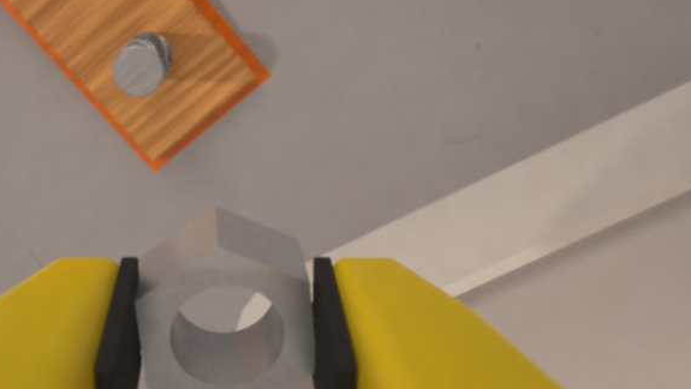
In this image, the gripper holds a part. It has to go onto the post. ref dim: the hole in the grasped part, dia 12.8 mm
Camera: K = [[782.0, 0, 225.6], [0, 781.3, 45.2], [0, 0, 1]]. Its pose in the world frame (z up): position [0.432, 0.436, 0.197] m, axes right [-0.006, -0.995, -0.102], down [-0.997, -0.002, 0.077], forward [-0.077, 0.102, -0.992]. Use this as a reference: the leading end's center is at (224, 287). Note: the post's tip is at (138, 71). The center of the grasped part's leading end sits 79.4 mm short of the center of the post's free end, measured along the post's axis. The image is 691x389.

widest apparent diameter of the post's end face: 52 px
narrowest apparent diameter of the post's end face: 50 px
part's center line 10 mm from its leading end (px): (227, 335)
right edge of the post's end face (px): (163, 71)
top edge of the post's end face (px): (137, 46)
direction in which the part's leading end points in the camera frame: [-0.04, -0.24, 0.97]
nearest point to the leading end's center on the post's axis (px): (51, 204)
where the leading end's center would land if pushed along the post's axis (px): (232, 118)
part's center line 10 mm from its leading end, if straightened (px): (222, 329)
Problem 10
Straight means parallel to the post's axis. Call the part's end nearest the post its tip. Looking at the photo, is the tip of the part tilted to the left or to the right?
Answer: To the left.
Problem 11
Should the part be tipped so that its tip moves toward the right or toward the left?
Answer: Its tip should move toward the right.
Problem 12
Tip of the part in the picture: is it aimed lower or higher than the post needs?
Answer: higher
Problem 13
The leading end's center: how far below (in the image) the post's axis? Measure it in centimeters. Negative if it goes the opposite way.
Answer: 1.06
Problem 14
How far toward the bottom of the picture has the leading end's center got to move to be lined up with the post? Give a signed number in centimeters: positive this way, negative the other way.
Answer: -1.06
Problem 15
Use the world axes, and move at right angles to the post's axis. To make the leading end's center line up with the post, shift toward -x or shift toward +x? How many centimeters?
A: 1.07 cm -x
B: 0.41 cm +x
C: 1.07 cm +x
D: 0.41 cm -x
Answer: C
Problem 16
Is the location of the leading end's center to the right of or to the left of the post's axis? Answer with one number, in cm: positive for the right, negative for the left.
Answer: 2.10
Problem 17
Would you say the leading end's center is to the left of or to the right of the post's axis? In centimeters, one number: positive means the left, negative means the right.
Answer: -2.10
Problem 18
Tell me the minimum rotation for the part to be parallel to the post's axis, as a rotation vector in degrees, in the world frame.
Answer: [-3, 4, 0]
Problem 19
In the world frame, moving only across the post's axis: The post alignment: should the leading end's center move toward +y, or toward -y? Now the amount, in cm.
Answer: +y, 2.08 cm
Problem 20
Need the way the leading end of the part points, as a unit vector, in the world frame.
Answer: [0.16, 0.14, -0.98]
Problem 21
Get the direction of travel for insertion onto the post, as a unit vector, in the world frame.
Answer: [0.09, 0.08, -0.99]
